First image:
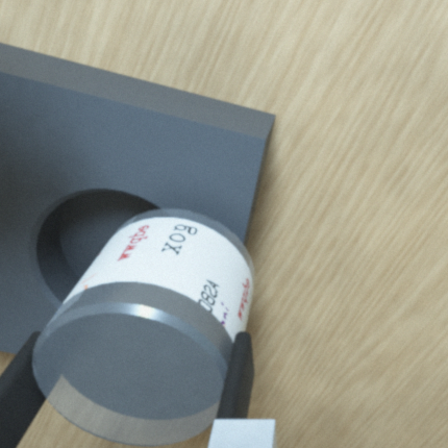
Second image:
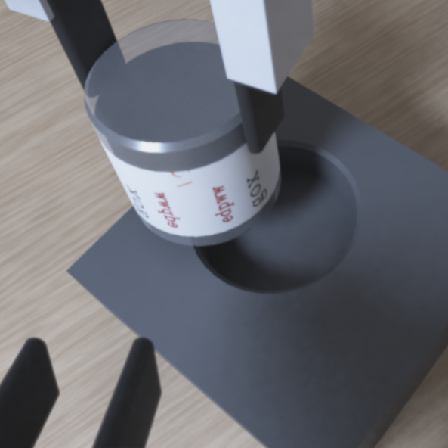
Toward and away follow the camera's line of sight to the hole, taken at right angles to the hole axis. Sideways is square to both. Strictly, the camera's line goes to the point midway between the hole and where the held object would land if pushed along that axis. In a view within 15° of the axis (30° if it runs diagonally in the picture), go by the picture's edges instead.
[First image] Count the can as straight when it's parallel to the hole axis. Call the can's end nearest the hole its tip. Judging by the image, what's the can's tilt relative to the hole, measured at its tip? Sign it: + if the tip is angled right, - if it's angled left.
-3°

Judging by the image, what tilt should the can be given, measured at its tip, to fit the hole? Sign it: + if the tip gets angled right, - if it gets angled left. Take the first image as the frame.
3°

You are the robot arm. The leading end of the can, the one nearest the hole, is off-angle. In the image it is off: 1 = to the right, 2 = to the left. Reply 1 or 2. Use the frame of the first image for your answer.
2

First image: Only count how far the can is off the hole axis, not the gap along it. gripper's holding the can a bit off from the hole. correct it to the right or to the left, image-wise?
to the left

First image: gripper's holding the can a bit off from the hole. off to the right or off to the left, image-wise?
to the right

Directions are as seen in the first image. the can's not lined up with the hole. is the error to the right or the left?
to the right

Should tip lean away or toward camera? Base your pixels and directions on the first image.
away

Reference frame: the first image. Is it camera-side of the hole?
Yes.
